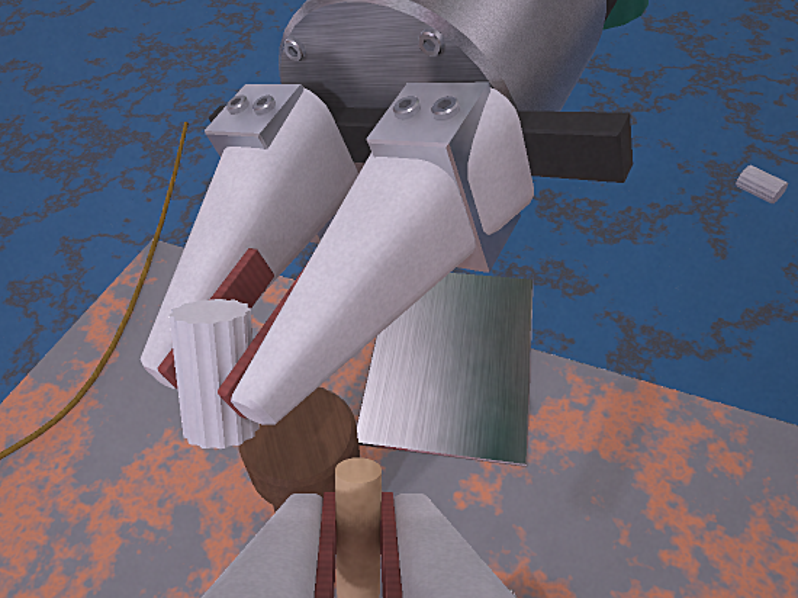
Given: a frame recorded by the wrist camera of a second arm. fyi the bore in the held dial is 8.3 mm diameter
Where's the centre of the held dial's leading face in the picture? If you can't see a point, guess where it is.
(221, 430)
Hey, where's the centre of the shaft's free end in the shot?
(358, 470)
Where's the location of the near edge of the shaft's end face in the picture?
(361, 483)
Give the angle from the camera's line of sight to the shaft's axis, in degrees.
57.6°
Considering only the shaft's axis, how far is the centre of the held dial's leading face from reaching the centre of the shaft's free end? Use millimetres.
0.8 mm
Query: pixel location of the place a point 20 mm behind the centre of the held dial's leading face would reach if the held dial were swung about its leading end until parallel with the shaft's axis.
(212, 331)
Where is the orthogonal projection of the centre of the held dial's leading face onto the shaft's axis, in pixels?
(358, 466)
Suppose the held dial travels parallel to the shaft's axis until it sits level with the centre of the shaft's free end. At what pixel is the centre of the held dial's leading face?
(221, 434)
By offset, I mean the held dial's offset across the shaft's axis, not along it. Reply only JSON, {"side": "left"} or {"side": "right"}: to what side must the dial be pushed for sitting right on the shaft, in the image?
{"side": "right"}
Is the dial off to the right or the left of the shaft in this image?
The left
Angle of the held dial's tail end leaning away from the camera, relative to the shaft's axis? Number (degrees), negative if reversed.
0.3
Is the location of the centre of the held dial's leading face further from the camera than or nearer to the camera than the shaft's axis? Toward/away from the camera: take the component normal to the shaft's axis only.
further
